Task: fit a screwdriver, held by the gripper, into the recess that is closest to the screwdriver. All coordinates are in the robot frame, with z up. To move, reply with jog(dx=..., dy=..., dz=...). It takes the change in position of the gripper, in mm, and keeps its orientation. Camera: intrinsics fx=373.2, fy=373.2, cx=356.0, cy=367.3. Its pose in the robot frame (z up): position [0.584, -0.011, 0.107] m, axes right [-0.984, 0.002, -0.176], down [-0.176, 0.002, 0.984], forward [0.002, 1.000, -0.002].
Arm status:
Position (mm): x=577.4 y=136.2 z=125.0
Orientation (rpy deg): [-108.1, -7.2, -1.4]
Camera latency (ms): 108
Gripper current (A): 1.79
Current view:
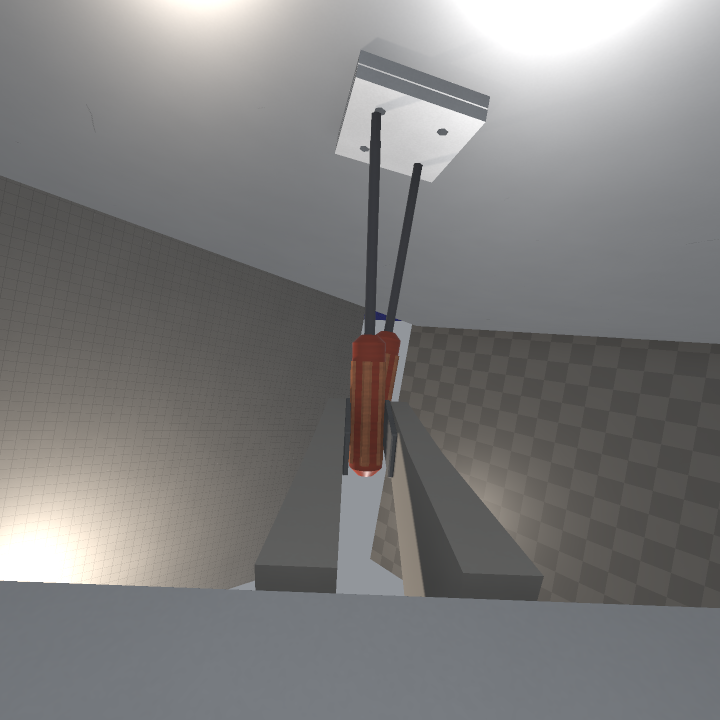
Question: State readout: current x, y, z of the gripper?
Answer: x=577.4 y=136.2 z=125.0

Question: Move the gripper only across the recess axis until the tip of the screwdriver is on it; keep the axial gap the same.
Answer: jog(dx=-1.2, dy=0.3, dz=0.0)

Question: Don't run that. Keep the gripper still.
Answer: jog(dx=0.0, dy=0.0, dz=0.0)
